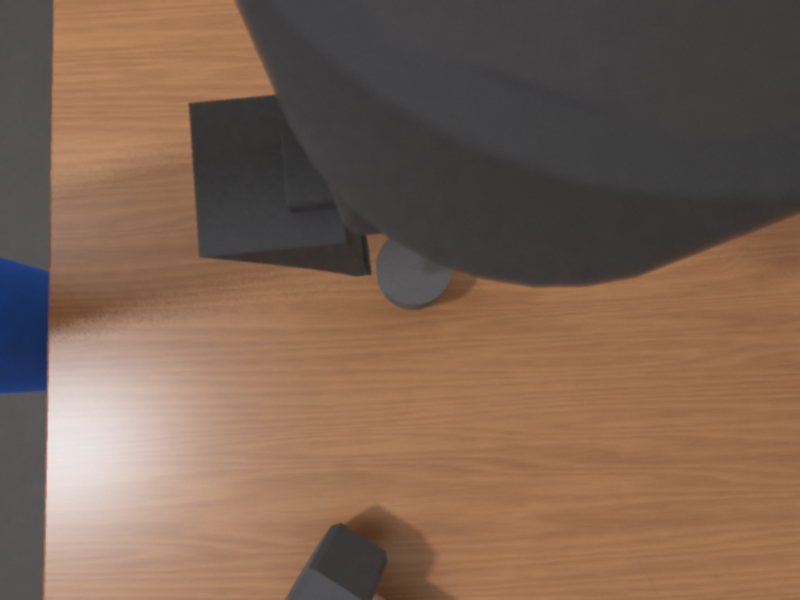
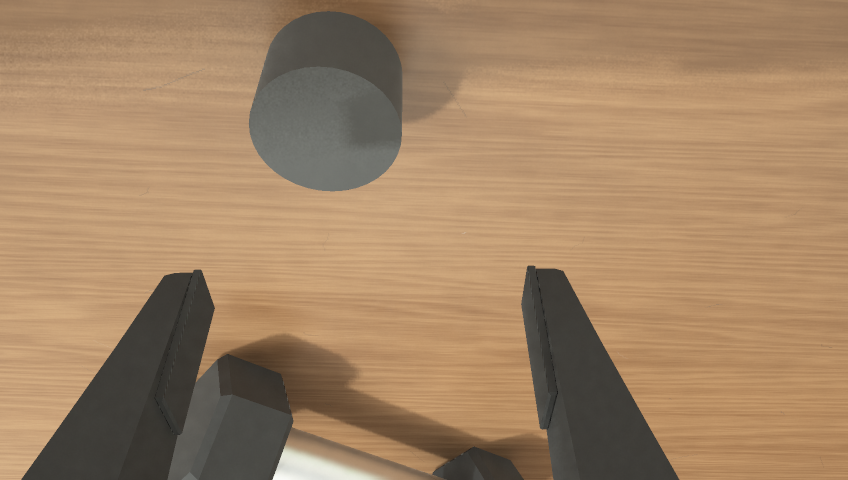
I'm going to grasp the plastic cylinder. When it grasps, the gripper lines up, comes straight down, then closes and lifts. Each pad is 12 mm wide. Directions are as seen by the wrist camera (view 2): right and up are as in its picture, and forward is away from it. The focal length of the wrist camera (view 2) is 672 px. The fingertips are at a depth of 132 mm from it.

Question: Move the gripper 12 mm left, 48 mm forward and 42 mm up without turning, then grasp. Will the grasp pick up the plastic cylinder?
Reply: Yes

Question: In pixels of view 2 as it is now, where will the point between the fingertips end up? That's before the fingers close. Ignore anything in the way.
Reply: [336, 117]
